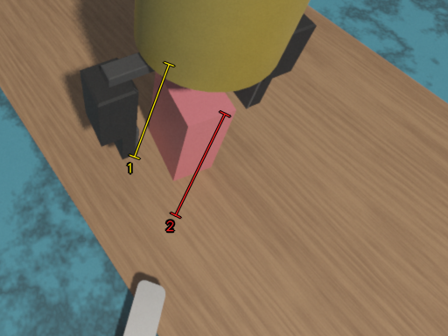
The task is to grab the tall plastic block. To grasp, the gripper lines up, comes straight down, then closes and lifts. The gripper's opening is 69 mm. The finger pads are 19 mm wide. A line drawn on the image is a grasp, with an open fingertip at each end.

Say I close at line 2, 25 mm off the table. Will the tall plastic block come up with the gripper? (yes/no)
no
